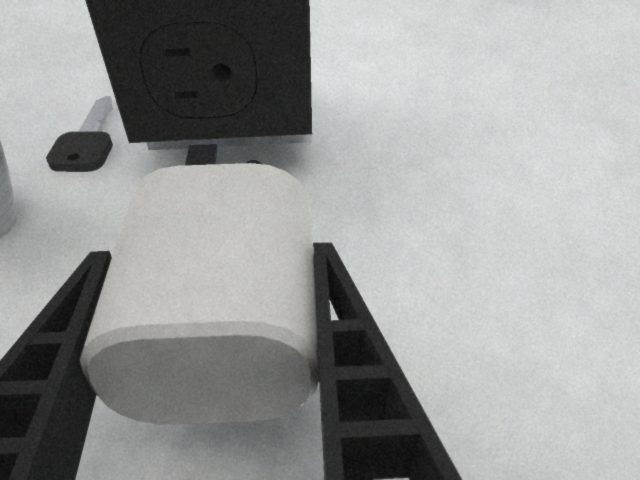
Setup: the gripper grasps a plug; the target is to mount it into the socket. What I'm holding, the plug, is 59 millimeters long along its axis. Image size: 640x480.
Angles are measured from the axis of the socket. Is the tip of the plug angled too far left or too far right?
Too far right
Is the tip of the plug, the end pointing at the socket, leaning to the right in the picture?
Yes
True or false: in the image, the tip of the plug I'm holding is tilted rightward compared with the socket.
True
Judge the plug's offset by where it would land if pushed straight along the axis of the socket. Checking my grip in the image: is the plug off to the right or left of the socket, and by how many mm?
Right, 10 mm
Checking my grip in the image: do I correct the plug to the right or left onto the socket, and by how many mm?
Left, 10 mm
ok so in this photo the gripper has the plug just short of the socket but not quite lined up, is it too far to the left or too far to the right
too far to the right
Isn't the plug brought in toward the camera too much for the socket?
No
